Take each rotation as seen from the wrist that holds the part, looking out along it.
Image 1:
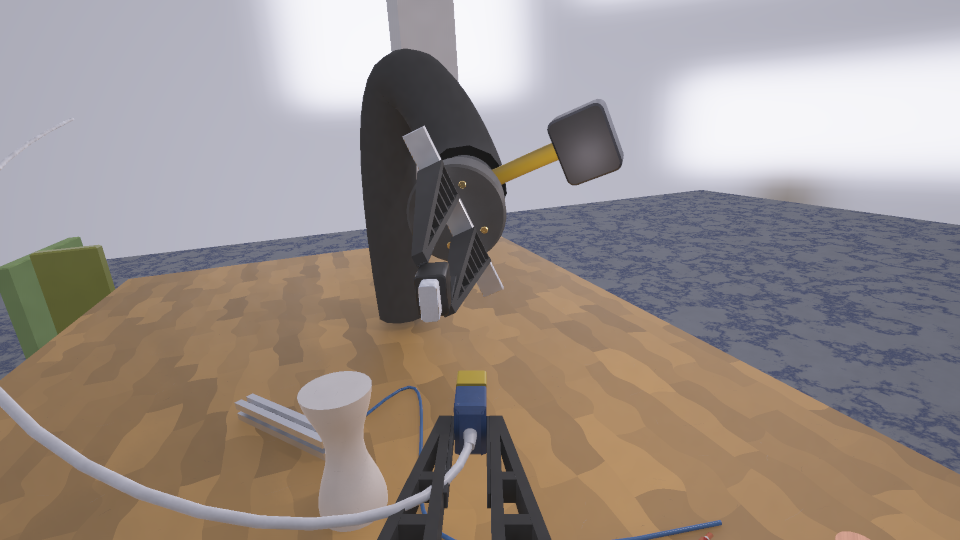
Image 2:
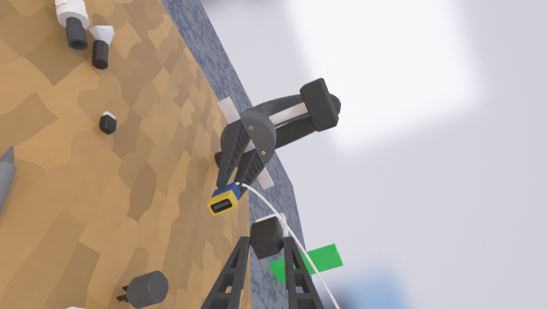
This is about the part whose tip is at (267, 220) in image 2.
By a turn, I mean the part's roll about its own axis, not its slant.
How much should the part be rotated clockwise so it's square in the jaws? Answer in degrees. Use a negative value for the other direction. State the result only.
21
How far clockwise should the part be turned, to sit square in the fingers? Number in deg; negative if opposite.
21
